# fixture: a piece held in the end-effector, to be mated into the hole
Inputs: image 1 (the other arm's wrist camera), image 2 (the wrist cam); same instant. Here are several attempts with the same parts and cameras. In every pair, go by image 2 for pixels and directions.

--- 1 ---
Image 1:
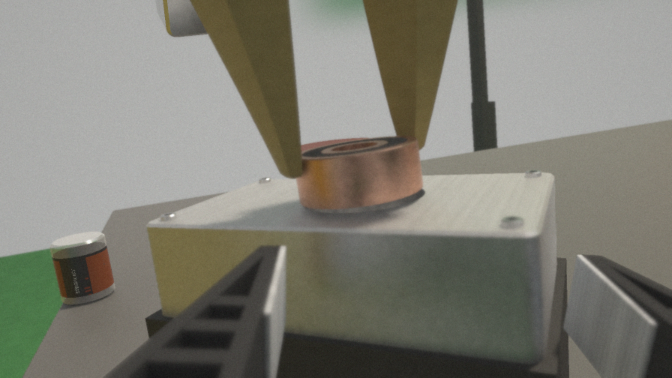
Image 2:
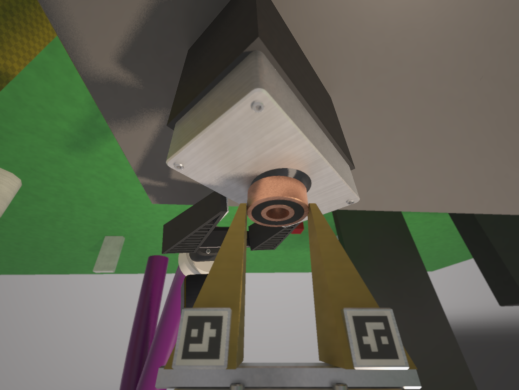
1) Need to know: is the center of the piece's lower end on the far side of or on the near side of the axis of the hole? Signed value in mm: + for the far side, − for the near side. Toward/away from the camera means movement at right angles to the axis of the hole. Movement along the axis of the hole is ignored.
+3

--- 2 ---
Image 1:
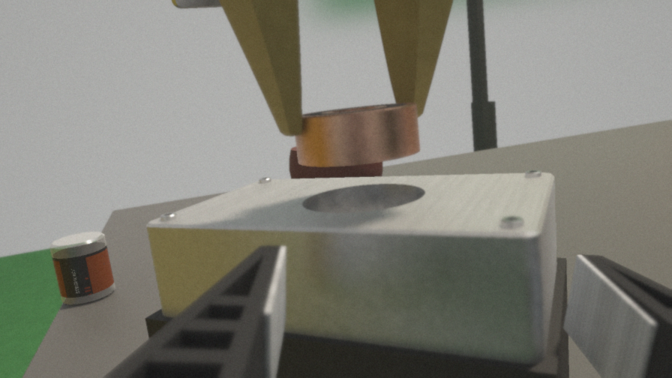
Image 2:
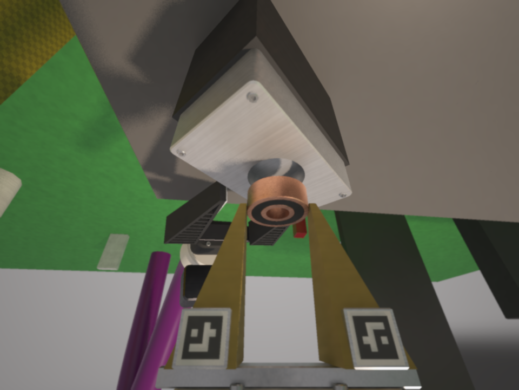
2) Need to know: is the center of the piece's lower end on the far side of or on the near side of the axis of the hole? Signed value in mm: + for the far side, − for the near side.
0

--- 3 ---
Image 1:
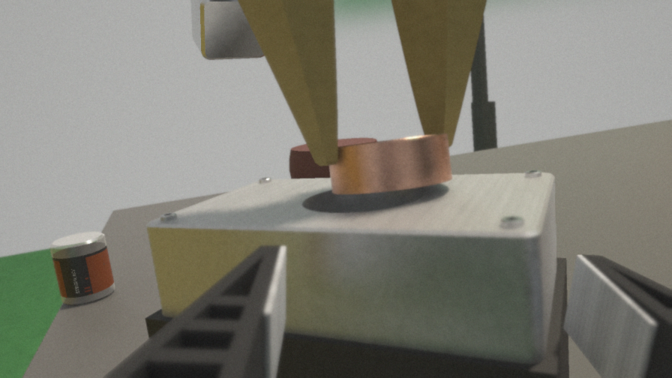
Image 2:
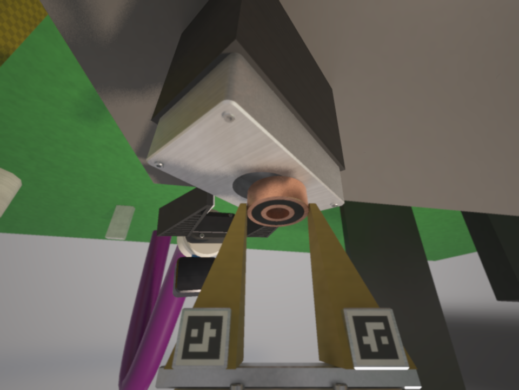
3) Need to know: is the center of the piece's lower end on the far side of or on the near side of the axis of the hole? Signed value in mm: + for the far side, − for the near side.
+3
